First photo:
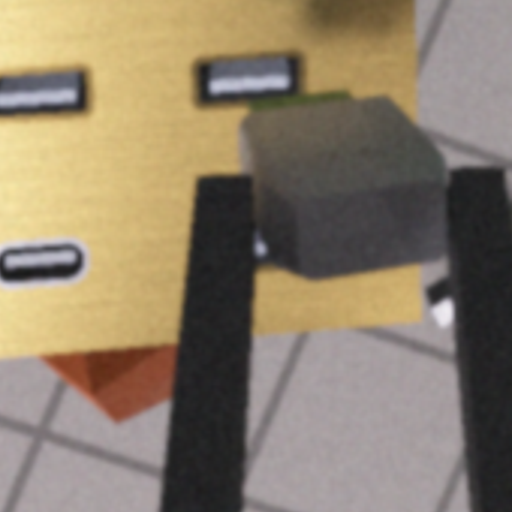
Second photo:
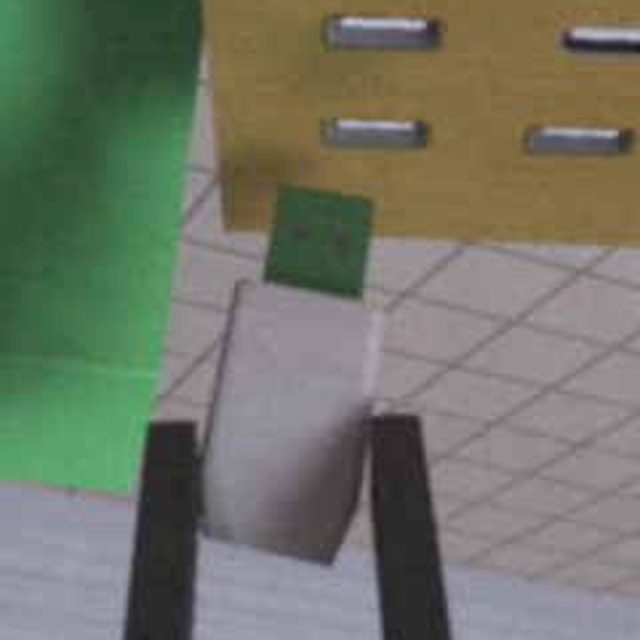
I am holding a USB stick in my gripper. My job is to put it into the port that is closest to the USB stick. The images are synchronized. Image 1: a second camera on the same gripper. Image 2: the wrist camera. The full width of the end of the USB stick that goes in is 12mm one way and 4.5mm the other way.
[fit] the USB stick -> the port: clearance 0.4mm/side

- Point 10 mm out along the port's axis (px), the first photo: (249, 124)
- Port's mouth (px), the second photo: (375, 133)
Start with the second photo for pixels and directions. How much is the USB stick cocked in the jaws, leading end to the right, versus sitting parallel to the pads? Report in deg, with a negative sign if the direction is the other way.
+12
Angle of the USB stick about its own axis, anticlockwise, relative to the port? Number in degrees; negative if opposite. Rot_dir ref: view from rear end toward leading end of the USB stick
0
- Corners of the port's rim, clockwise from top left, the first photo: (197, 63), (299, 56), (300, 97), (198, 104)
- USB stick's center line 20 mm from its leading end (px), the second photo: (298, 371)
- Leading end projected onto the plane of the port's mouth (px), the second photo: (329, 132)
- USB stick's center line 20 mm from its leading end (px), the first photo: (333, 168)
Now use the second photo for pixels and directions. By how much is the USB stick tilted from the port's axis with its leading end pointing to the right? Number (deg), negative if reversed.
+9
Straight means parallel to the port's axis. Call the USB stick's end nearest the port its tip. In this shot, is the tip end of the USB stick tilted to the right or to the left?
It's tilted to the right.
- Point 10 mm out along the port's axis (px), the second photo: (376, 205)
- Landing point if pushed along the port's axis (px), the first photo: (296, 75)
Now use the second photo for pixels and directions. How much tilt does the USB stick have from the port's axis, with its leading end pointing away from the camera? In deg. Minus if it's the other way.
-14
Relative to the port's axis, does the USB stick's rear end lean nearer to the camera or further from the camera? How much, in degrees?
14 deg further
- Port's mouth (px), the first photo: (249, 80)
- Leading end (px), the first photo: (299, 114)
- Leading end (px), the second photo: (328, 195)
